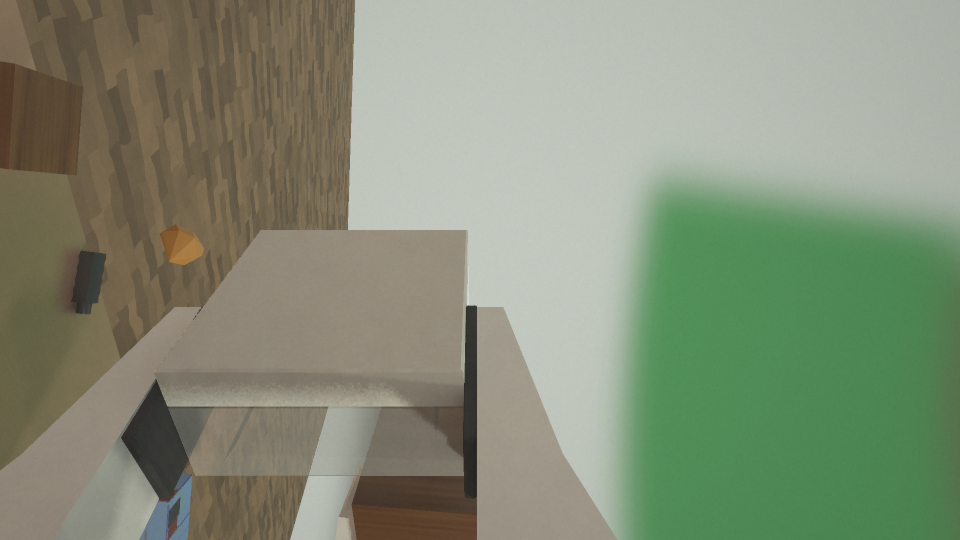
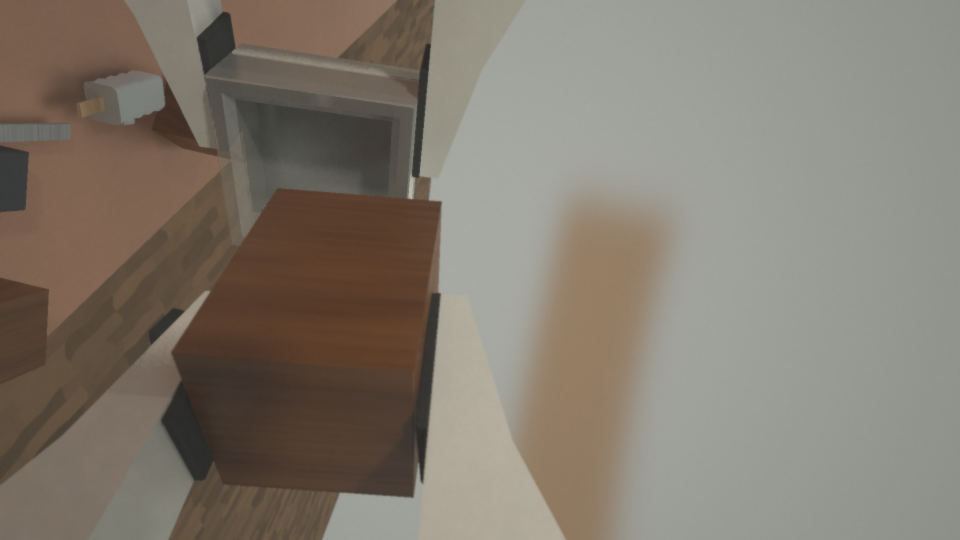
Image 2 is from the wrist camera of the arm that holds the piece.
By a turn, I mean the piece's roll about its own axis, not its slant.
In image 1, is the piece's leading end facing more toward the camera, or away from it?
toward

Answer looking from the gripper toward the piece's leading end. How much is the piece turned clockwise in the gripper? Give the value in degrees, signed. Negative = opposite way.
3

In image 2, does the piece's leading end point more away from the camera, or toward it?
away
